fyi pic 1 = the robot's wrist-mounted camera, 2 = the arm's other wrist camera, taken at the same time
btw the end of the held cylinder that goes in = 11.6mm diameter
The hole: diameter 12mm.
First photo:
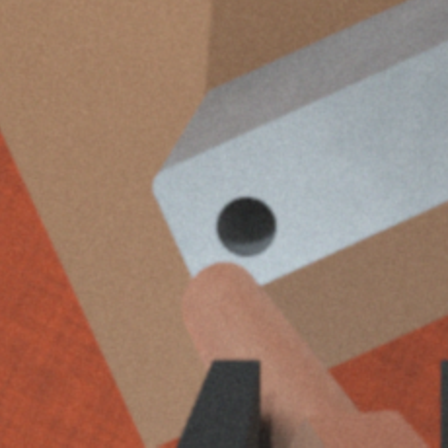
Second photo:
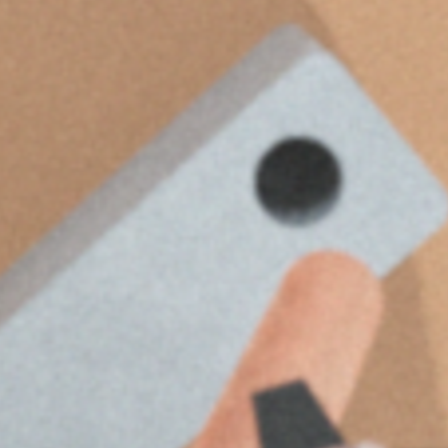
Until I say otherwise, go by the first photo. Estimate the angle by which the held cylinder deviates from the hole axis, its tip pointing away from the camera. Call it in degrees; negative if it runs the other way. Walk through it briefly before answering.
Tip at (221, 302)
30 mm back along its center line: (269, 380)
If it were straight, that would be at (185, 425)
The difference has a component of 56.8 px towards the camera
At about 8.5 px/mm, that's 56.8 / 8.5 = 6.7 mm
Its rear end leans asin(6.7 / 30) = 13° that way, so its tip points away from the camera
=> 13

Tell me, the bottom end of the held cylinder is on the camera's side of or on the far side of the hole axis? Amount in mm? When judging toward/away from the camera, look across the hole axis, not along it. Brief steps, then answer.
Tip at (221, 302), hole at (246, 226)
Gap along the axis ≈ 44.8 mm
Pushed straight in, it lands at (252, 193)
Its miss has a component of 33.5 px towards the camera
Scale that way ≈ 5.07 px/mm
Offset = 33.5 / 5.07 = 6.6 mm
=> 6.6 mm to the camera's side
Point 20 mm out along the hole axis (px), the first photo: (233, 272)
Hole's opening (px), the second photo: (298, 181)
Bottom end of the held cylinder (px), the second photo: (331, 299)
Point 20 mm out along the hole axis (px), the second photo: (309, 204)
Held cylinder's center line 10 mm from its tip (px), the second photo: (312, 338)
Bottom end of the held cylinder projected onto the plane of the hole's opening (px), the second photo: (302, 232)
